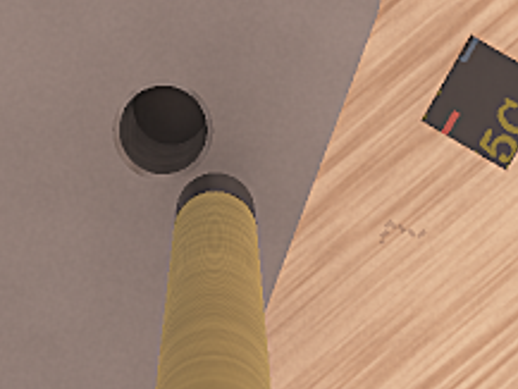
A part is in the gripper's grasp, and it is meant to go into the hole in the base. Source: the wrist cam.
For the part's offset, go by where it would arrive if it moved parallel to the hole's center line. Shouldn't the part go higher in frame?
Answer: Yes
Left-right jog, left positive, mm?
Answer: 7.2 mm
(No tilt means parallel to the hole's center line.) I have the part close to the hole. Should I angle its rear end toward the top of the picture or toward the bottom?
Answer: Top
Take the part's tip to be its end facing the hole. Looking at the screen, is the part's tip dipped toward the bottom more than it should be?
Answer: No
